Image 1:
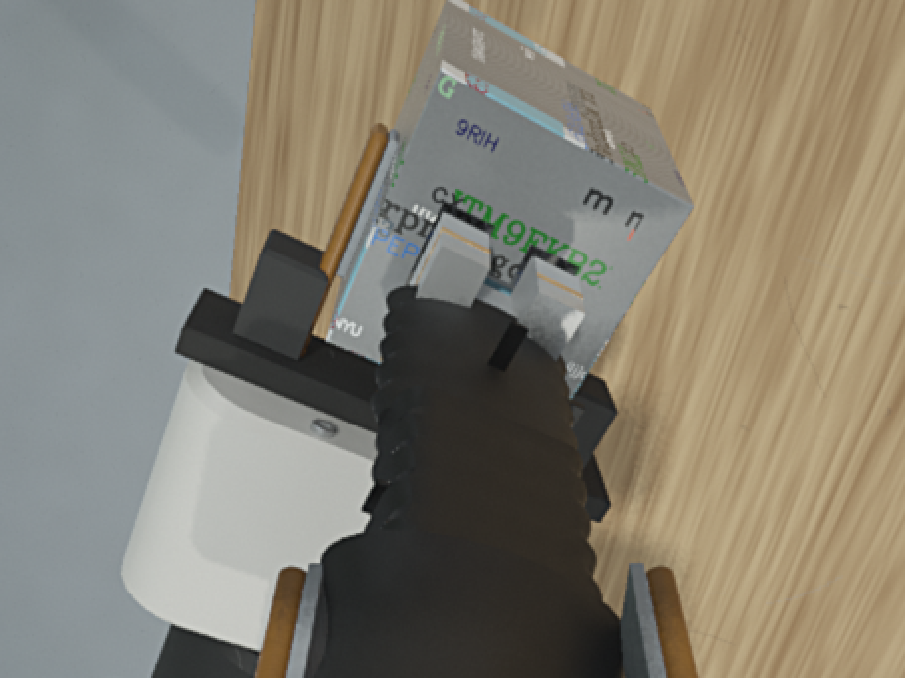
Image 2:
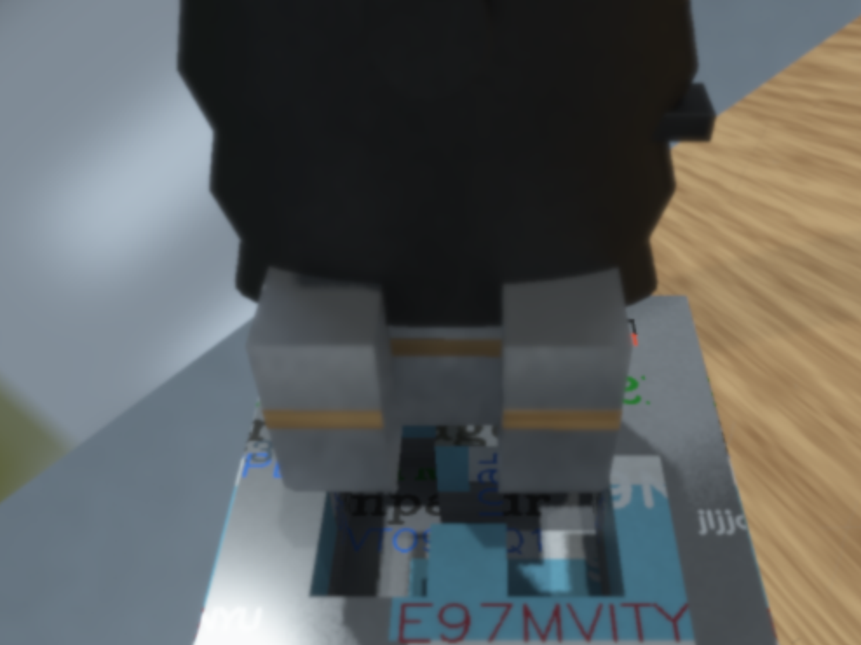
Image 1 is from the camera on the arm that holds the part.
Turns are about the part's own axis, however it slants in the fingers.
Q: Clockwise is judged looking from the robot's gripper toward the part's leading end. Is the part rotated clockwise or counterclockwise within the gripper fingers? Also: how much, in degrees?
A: Clockwise, 26 deg

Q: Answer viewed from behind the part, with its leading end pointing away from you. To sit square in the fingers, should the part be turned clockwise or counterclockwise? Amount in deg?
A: Counterclockwise, 26 deg

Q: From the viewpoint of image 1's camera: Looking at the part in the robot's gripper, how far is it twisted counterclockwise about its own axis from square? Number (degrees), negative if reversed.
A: -26

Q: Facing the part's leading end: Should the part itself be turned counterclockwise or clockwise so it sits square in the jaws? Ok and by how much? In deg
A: Clockwise, 26 deg
